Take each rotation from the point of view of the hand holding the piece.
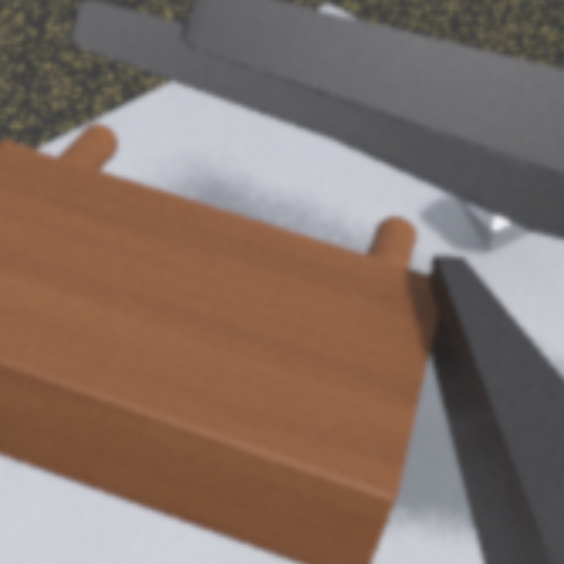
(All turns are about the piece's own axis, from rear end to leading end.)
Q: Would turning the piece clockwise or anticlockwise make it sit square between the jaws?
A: anticlockwise
